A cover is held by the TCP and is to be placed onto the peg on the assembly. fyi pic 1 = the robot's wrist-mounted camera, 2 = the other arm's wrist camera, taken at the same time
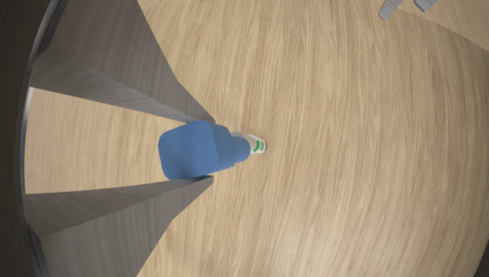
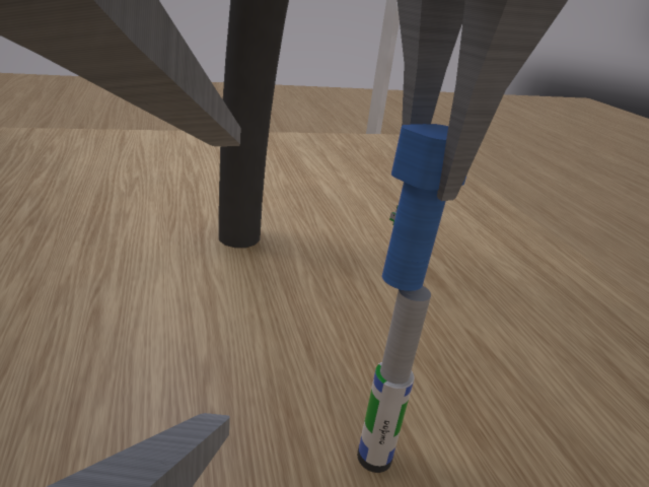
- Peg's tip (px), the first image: (235, 140)
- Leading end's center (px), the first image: (238, 149)
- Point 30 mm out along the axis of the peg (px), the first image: (224, 138)
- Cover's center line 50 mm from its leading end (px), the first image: (213, 150)
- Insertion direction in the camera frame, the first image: [0.24, 0.08, 0.97]
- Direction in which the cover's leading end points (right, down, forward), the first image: [0.30, 0.04, 0.95]
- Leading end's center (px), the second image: (402, 280)
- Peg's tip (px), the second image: (414, 291)
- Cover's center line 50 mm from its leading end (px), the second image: (423, 196)
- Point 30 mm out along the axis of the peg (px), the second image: (426, 244)
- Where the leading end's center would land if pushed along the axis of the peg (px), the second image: (401, 285)
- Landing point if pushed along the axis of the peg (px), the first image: (239, 149)
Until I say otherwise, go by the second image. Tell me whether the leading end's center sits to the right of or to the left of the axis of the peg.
Left
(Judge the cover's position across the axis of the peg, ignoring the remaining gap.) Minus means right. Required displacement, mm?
-8.1 mm
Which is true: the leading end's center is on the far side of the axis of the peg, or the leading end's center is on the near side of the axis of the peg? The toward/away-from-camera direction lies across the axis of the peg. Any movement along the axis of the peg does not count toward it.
Far side
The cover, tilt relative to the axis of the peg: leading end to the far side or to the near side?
Near side
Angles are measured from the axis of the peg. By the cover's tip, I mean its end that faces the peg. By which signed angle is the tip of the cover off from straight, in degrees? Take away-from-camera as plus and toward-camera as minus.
-4°
